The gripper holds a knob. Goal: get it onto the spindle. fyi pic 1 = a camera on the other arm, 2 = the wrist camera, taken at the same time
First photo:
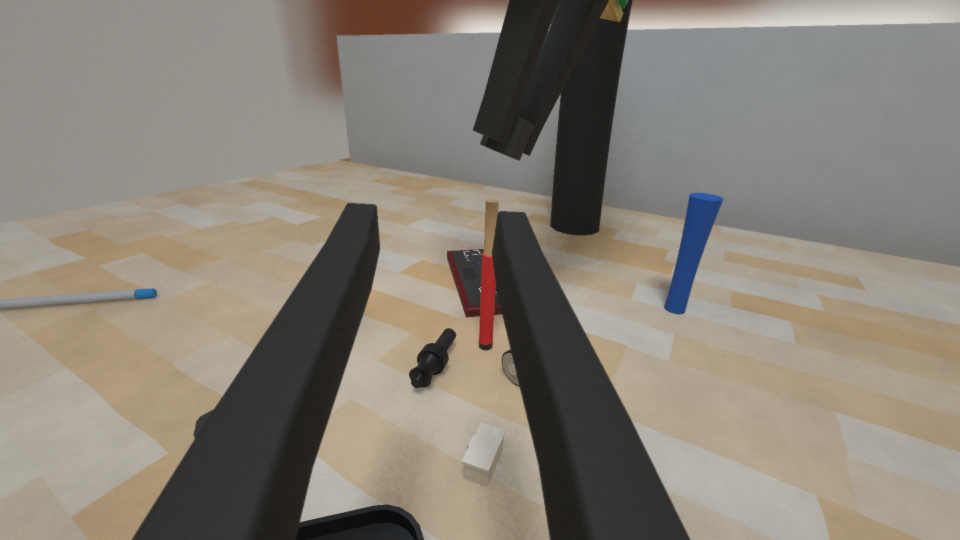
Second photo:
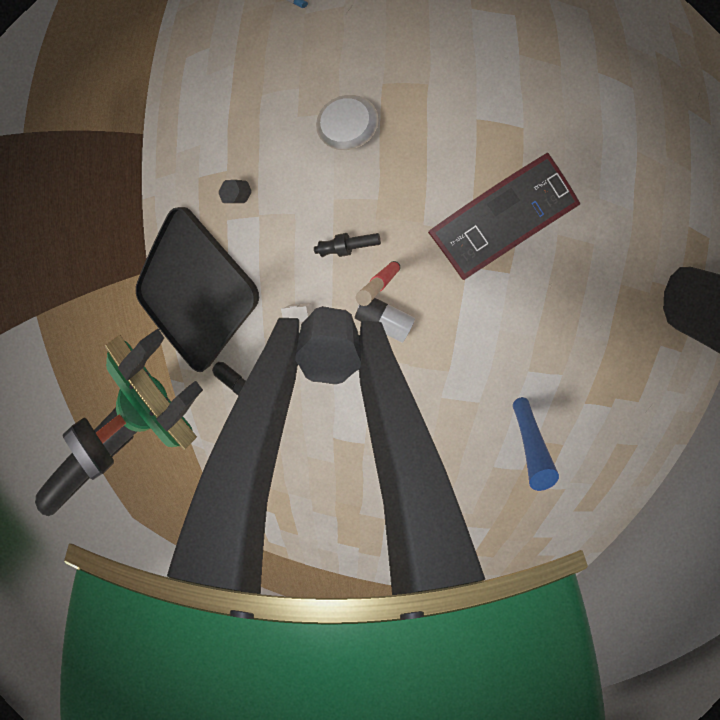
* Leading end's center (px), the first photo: [499, 152]
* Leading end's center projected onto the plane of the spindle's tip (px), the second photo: [349, 310]
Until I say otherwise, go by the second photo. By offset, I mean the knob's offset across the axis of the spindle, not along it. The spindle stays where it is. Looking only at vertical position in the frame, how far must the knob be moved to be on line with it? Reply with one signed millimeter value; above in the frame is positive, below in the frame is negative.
+7.4 mm
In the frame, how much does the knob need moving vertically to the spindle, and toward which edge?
7.4 mm, toward the top edge
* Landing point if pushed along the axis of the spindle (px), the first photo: [497, 205]
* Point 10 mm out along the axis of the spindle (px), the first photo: [492, 185]
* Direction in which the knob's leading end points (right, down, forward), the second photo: [-0.06, -0.65, 0.76]
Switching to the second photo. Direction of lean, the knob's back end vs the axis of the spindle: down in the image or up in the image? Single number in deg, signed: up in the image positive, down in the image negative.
-14
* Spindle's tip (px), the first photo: [492, 200]
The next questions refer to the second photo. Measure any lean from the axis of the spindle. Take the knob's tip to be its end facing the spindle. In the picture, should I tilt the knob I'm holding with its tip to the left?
No
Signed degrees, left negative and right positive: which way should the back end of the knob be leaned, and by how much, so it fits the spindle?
-17°
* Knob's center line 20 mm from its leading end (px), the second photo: [328, 358]
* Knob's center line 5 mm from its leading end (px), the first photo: [502, 144]
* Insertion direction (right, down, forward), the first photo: [-0.03, 0.90, 0.44]
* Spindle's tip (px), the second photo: [363, 298]
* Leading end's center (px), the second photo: [329, 330]
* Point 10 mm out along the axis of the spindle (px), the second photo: [358, 302]
